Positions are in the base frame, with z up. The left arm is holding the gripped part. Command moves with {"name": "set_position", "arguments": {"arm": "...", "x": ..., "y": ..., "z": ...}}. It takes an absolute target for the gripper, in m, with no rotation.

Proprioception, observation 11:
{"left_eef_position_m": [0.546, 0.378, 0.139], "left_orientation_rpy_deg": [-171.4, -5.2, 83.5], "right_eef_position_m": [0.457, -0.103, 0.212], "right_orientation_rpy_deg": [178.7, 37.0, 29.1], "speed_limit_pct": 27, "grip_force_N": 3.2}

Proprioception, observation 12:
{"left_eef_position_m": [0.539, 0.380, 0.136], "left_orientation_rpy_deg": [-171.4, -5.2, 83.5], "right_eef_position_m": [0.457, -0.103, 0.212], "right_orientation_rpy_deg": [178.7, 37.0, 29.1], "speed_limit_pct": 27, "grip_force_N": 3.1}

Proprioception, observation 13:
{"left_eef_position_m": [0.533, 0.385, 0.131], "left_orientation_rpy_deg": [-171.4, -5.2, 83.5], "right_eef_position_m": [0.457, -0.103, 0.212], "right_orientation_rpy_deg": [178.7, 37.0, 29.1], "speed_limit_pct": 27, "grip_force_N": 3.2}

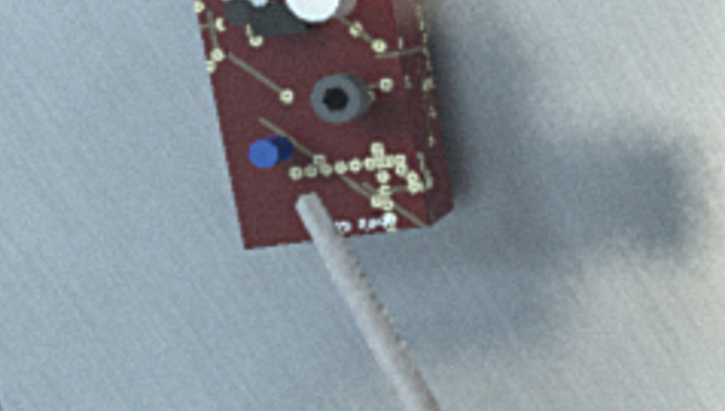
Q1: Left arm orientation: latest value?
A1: [-171.4, -5.2, 83.5]
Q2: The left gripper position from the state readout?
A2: [0.533, 0.385, 0.131]
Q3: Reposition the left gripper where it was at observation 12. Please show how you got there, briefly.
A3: Now at [0.533, 0.385, 0.131]
Move by [0.006, -0.005, 0.005]
x: 0.533 + 0.006 = 0.539
y: 0.385 - 0.005 = 0.380
z: 0.131 + 0.005 = 0.136
=> {"name": "set_position", "arguments": {"arm": "left", "x": 0.539, "y": 0.380, "z": 0.136}}
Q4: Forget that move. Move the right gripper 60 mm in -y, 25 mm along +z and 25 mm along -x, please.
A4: {"name": "set_position", "arguments": {"arm": "right", "x": 0.432, "y": -0.163, "z": 0.237}}
